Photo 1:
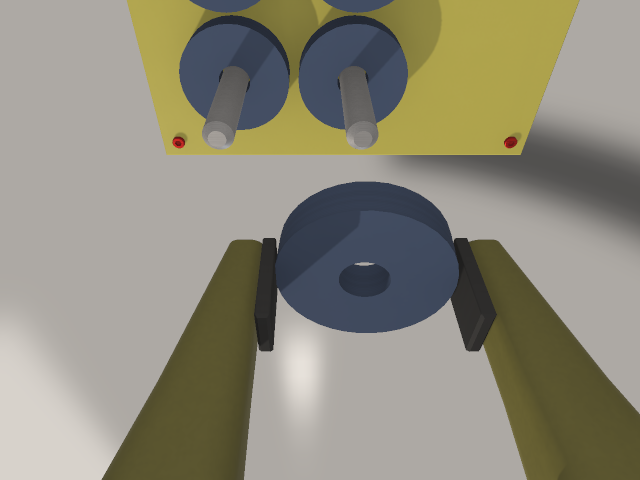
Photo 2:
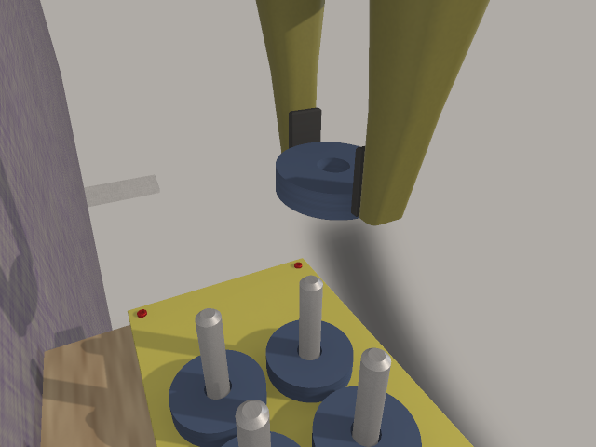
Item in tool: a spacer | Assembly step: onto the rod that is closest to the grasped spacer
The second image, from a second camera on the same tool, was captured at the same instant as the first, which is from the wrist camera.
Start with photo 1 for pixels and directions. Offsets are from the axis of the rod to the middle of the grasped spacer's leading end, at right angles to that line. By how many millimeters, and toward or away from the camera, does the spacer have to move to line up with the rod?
3.8 mm toward the camera.

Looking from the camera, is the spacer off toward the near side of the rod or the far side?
Far side

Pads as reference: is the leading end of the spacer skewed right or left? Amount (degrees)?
4° right

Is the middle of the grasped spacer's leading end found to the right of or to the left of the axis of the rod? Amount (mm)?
3.2 mm left

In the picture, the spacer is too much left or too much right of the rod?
Too much left
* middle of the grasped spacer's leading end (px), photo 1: (364, 249)
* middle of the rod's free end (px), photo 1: (363, 139)
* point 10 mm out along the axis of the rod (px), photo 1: (367, 163)
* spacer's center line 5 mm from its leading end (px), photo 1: (364, 268)
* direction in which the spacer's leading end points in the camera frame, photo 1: [0.08, -0.67, 0.74]
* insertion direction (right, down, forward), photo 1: [0.00, -0.67, 0.74]
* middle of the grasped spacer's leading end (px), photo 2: (331, 189)
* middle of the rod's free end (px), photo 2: (311, 279)
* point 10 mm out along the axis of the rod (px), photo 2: (311, 253)
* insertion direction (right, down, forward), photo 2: [0.01, 0.87, 0.49]
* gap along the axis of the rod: 32.1 mm
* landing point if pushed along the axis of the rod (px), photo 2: (326, 279)
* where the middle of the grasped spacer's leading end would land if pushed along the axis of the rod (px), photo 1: (351, 155)
